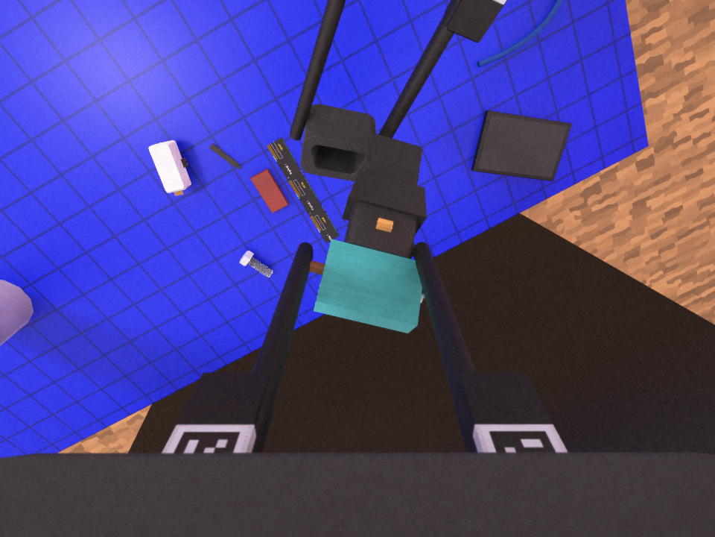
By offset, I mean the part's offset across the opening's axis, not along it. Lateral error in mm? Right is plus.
32 mm

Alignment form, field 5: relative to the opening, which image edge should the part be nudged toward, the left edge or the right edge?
Left edge

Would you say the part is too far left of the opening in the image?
No

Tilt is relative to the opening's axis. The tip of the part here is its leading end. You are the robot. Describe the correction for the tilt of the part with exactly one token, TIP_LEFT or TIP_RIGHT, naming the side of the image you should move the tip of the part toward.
TIP_LEFT

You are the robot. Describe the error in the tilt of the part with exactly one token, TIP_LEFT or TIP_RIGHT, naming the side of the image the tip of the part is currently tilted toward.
TIP_RIGHT

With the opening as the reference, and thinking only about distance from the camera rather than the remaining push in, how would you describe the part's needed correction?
Further from the camera

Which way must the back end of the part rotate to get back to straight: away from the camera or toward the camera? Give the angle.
Toward the camera, 10°

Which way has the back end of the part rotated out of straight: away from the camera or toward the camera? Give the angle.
Away from the camera, 10°
